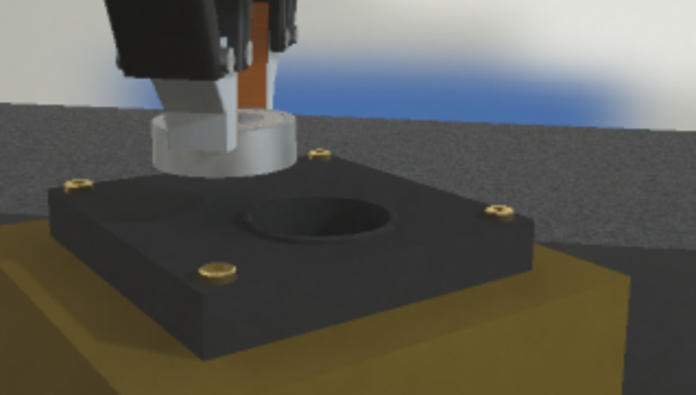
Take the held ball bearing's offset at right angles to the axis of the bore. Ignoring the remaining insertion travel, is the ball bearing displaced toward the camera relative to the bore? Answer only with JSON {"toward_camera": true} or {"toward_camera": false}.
{"toward_camera": false}
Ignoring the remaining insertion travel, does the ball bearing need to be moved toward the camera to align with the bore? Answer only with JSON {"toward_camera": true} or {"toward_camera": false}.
{"toward_camera": true}
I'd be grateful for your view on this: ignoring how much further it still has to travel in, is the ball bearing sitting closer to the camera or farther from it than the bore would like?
farther
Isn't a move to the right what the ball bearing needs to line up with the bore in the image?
Yes
